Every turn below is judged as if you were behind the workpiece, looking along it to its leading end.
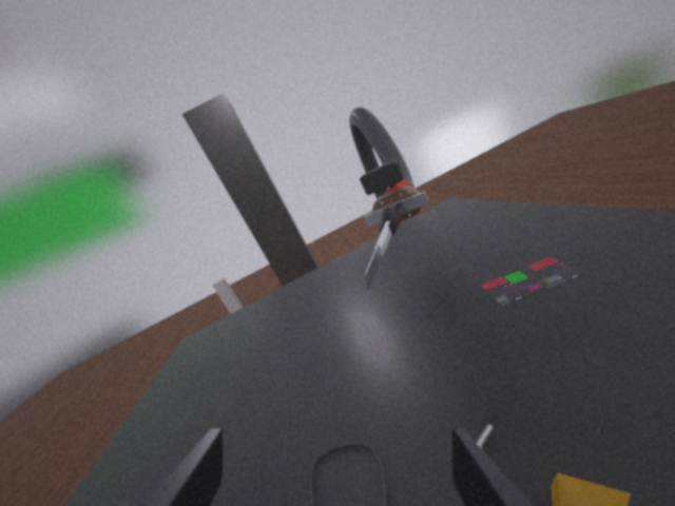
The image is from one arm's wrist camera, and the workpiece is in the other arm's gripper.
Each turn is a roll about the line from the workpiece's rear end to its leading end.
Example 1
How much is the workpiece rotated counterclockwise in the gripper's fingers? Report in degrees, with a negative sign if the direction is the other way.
14
